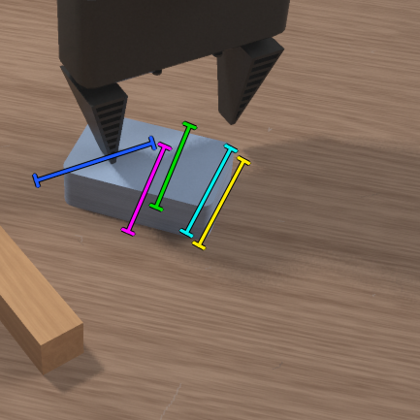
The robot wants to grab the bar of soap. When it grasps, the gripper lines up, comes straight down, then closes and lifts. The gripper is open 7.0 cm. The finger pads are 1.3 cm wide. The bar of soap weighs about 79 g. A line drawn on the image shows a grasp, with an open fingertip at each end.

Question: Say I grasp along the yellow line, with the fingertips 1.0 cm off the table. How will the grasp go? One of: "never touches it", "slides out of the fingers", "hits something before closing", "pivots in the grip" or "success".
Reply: success
